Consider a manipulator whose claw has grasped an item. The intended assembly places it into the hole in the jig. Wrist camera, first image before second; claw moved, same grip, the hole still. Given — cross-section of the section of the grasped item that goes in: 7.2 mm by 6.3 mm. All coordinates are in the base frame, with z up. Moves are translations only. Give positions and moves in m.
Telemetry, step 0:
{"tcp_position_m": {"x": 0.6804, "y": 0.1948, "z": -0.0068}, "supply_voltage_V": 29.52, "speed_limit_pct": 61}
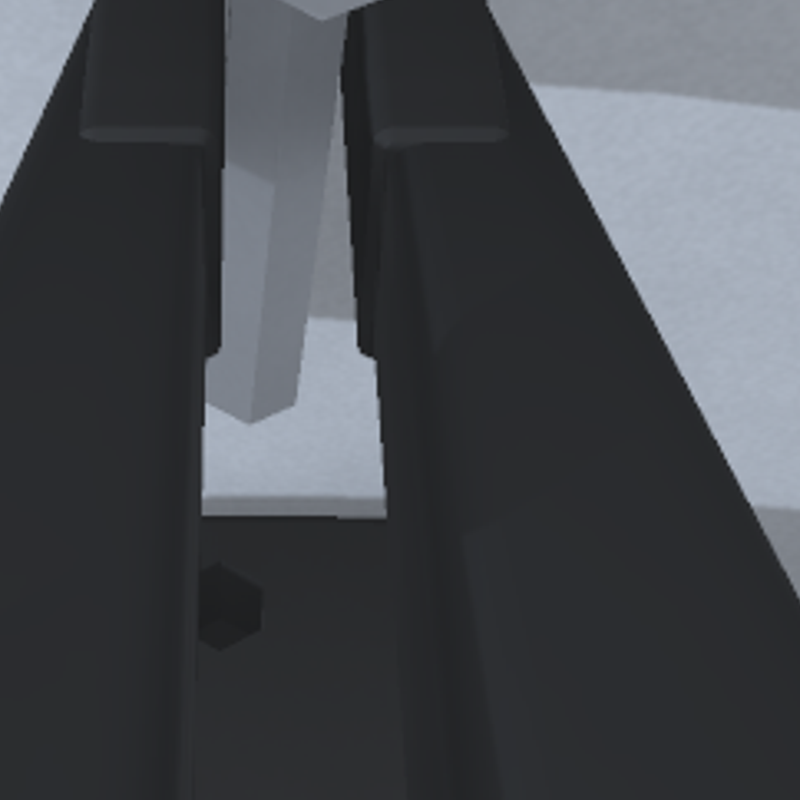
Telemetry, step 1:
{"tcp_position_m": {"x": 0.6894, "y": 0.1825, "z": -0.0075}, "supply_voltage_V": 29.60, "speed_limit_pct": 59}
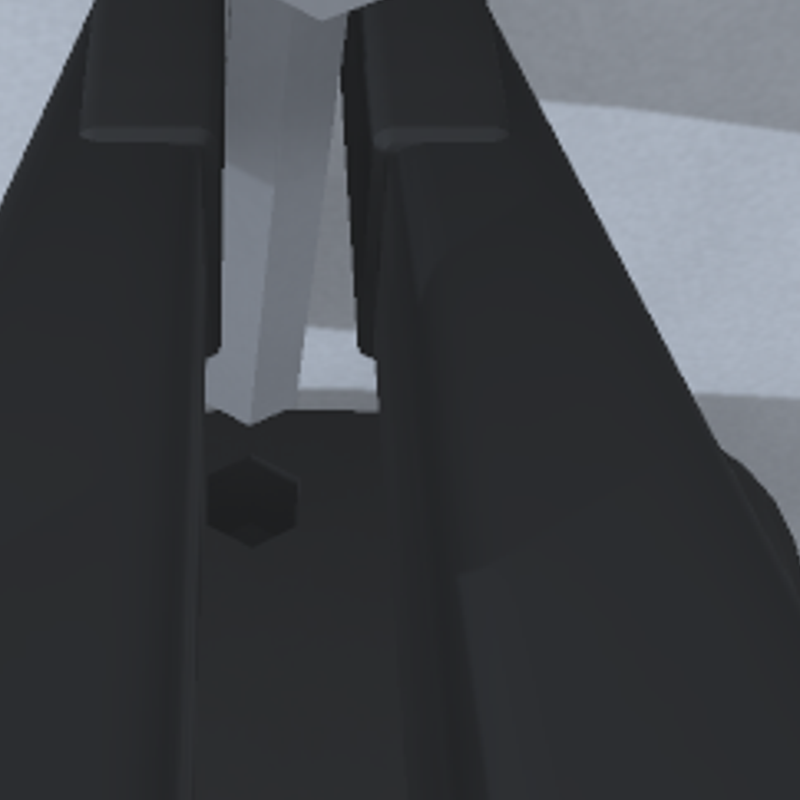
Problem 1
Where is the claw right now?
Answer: {"x": 0.6894, "y": 0.1825, "z": -0.0075}

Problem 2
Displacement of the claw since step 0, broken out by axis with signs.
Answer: {"x": 0.0090, "y": -0.0123, "z": -0.0007}
